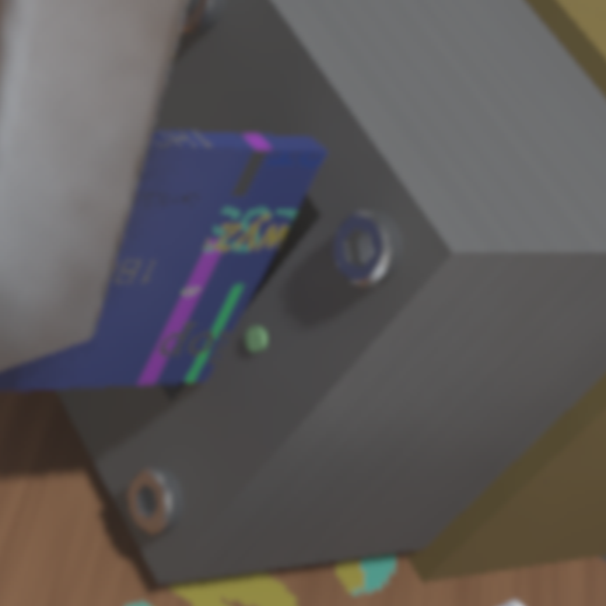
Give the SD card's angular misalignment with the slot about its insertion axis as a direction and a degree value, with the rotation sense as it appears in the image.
anticlockwise 11 deg

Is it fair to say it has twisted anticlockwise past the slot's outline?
Yes

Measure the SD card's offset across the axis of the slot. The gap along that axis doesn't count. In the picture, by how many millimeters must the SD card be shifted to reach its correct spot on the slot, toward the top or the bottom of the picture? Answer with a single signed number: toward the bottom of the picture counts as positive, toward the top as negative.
+3.2 mm

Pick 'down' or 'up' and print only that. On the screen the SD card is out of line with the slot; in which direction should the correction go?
down

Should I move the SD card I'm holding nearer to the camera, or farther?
I should move it farther.
